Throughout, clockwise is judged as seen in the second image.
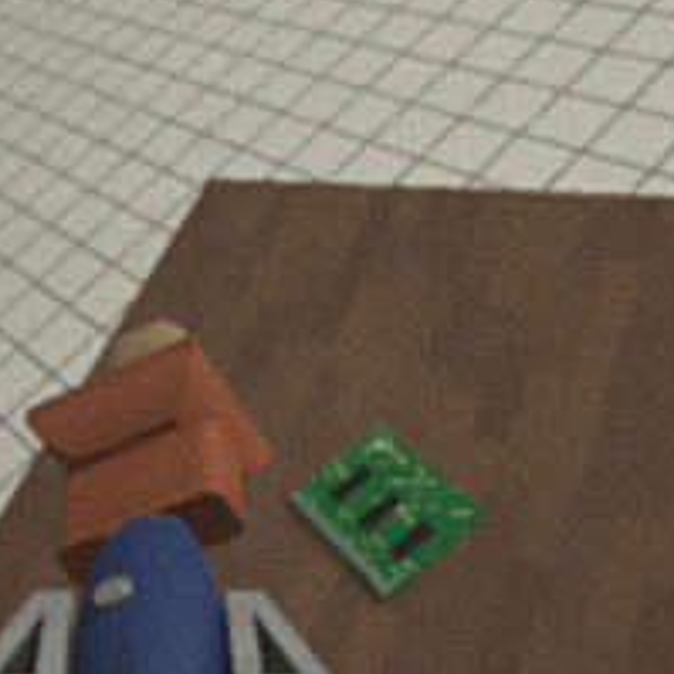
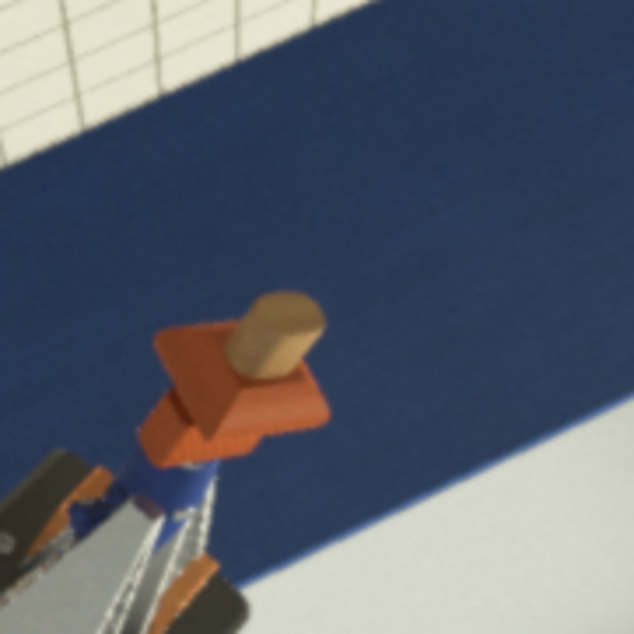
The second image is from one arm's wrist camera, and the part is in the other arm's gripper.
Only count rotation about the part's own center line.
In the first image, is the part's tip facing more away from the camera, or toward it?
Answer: Away
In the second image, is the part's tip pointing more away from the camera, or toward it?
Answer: Toward
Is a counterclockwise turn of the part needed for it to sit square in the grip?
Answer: Yes
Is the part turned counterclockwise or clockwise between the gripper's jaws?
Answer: Clockwise
